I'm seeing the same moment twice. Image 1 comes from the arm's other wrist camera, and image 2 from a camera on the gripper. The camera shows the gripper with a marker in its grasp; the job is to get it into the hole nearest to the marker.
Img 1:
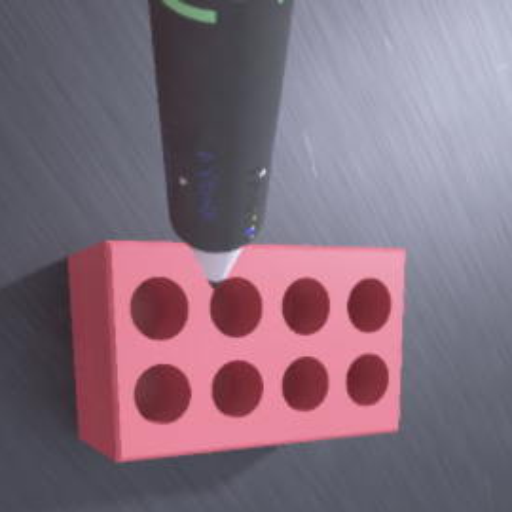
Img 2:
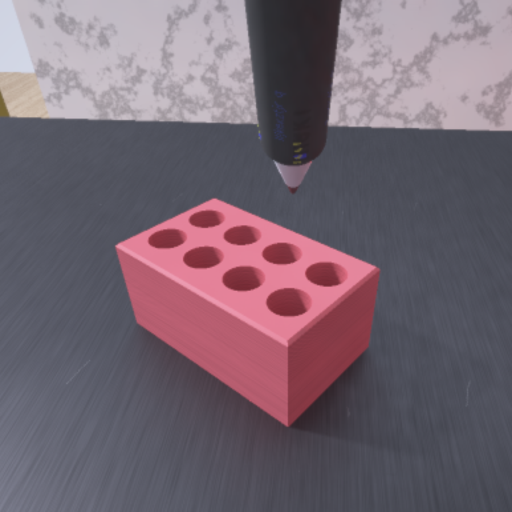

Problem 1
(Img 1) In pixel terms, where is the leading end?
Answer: (215, 286)
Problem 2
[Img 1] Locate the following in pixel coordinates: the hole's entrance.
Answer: (160, 308)
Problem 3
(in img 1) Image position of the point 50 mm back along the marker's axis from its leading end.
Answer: (219, 97)
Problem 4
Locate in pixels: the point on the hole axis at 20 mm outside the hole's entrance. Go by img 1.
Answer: (188, 307)
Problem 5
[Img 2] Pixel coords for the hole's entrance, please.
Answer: (289, 301)
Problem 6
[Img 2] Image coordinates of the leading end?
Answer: (293, 191)
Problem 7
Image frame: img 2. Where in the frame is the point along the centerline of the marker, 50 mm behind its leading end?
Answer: (293, 54)
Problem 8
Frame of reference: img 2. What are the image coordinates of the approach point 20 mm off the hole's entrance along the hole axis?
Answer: (289, 255)
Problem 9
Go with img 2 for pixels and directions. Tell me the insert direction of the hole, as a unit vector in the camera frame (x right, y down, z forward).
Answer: [0.00, 0.76, 0.65]
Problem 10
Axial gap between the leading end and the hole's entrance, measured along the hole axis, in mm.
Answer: 46 mm
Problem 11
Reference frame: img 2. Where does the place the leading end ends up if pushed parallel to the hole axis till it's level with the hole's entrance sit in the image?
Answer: (292, 311)
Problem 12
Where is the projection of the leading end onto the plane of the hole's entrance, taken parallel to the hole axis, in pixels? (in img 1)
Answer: (143, 295)
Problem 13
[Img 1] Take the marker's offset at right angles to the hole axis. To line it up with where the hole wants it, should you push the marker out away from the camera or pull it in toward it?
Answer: Push out
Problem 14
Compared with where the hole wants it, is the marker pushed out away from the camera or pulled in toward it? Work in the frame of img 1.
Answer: Pulled in
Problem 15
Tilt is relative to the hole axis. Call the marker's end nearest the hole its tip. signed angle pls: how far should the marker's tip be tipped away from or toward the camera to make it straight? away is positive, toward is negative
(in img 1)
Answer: -22°
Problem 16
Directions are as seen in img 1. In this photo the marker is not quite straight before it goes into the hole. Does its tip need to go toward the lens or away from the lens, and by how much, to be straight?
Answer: Toward the lens, 22°
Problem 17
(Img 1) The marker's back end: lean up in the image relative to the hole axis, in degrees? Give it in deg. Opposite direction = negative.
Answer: +28
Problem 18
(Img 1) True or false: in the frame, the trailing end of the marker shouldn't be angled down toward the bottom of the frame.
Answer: False
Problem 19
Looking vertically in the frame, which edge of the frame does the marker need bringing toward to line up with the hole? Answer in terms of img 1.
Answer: The bottom edge
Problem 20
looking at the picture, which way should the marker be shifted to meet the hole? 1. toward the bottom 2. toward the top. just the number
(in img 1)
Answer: 1
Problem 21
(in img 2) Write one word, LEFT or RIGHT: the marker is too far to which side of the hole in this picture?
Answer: RIGHT
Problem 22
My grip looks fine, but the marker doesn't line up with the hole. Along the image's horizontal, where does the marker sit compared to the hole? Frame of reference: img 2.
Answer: To the right of it.
